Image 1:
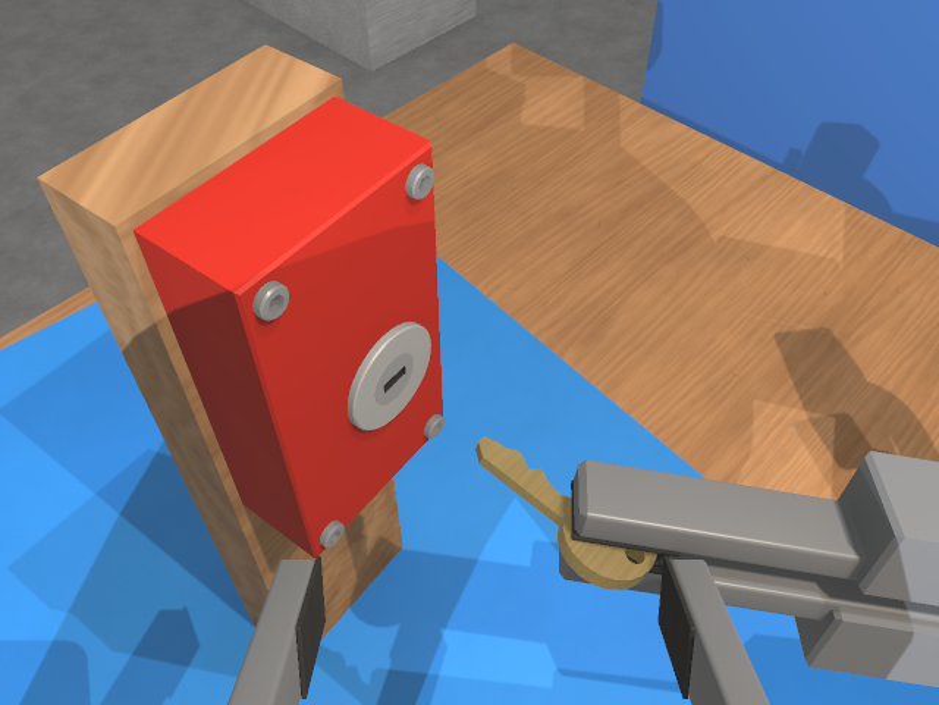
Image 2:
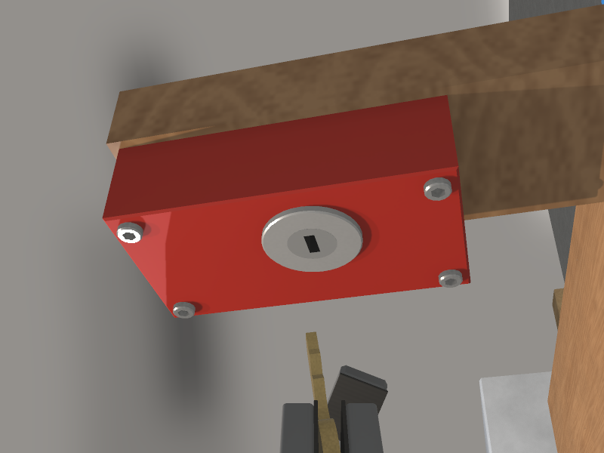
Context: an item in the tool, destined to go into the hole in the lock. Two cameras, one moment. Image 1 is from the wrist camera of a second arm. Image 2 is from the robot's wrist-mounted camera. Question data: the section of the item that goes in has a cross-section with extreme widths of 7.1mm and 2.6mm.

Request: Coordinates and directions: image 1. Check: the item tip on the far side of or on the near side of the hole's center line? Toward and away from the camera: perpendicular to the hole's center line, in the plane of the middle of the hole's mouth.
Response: Near side
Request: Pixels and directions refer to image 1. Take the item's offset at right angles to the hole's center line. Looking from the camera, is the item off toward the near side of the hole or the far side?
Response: Near side
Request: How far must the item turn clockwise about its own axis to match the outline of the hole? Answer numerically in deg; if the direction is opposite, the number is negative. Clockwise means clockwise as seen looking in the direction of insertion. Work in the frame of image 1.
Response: -13.2
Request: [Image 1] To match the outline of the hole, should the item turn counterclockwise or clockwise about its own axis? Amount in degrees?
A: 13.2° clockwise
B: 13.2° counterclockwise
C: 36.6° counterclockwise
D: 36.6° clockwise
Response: B
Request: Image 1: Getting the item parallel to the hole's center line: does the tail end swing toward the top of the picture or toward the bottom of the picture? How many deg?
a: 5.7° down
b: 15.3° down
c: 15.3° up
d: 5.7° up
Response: d
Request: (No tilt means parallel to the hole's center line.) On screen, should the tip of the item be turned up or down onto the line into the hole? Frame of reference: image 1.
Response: down
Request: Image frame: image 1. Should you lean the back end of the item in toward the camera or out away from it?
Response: toward
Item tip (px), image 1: [479, 442]
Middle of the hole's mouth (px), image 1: [394, 379]
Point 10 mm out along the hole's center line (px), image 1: [430, 400]
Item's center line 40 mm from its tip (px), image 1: [639, 565]
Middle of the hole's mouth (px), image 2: [312, 244]
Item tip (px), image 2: [310, 334]
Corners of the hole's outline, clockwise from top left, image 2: [303, 236], [314, 234], [320, 251], [310, 252]
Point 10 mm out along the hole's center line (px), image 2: [311, 275]
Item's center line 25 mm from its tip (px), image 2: [325, 432]
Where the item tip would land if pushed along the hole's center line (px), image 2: [311, 250]
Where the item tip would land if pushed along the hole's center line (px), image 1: [386, 384]
